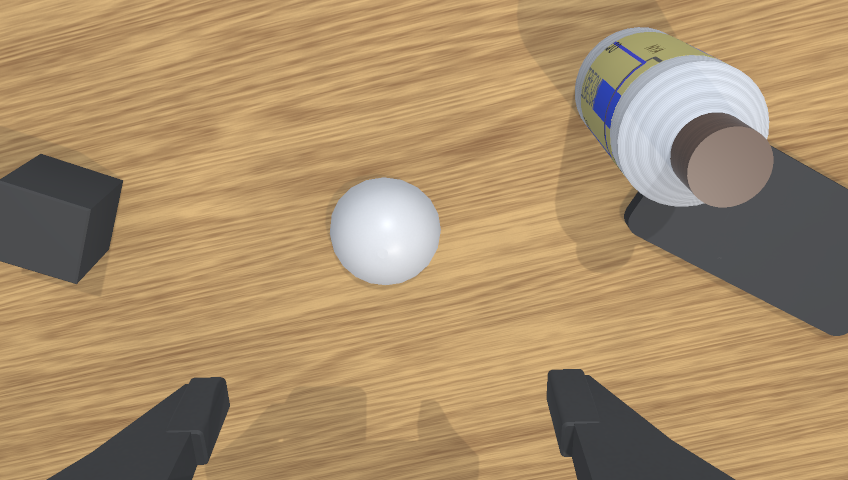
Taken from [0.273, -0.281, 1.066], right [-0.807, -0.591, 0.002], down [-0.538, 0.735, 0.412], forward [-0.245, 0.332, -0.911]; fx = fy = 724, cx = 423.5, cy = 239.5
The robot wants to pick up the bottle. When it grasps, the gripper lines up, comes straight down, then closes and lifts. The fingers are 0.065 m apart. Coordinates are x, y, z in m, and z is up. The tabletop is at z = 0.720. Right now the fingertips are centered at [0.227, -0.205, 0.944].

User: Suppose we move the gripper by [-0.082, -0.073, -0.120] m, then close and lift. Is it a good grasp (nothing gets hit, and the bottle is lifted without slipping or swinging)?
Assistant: Yes.

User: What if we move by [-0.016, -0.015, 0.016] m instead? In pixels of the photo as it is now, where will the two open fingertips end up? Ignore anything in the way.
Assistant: [326, 433] and [683, 425]

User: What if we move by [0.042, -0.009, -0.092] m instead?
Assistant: [196, 121] and [411, 116]

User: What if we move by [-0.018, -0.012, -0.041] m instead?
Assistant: [351, 298] and [604, 292]

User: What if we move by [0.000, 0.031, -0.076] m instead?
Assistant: [237, 312] and [444, 307]
